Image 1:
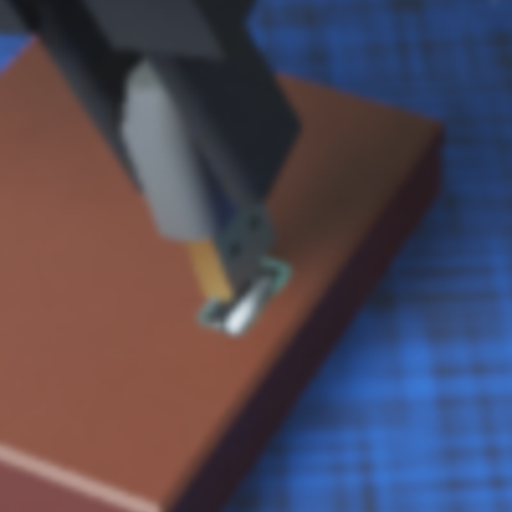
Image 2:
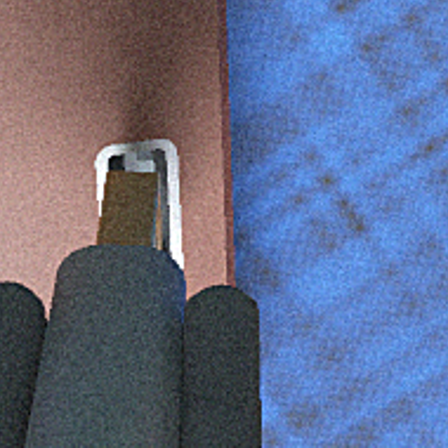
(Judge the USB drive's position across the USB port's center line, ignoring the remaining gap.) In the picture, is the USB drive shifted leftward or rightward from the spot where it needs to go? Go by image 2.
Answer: It's shifted leftward.
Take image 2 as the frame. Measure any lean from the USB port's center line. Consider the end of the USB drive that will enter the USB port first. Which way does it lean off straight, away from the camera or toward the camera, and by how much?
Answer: Toward the camera, 3°
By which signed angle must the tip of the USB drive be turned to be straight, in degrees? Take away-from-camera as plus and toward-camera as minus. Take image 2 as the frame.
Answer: +3°
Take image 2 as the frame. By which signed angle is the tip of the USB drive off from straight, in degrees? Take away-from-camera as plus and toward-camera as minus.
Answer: -3°
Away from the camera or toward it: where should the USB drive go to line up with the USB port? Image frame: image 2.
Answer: Away from it
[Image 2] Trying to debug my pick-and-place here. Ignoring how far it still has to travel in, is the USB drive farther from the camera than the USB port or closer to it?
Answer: Closer
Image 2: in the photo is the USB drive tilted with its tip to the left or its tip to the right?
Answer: right
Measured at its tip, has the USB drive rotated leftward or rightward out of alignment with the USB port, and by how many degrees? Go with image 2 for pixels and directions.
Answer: Rightward, 14°
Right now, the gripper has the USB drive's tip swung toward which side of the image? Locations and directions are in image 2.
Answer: Right
